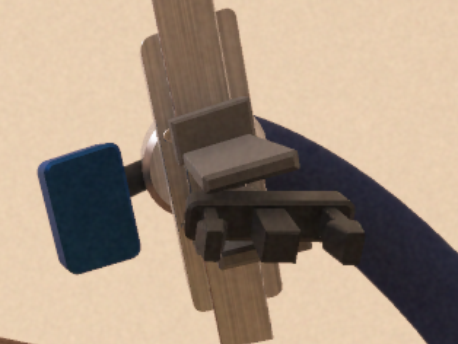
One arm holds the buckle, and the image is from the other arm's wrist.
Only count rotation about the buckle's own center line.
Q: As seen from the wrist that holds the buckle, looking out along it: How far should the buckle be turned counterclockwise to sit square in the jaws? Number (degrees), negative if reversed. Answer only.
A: -16
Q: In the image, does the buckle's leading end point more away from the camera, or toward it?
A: toward
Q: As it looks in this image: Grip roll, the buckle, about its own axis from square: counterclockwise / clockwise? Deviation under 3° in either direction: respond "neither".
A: clockwise
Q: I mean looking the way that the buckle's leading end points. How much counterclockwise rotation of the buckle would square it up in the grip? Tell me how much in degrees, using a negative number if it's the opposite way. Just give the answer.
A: -16
